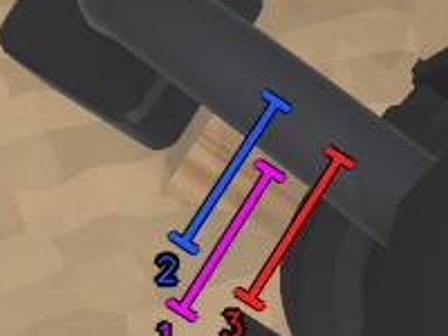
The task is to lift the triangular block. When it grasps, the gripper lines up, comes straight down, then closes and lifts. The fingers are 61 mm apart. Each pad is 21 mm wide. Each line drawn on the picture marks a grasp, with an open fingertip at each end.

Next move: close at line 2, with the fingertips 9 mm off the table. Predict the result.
It's held firmly, and lifts cleanly.
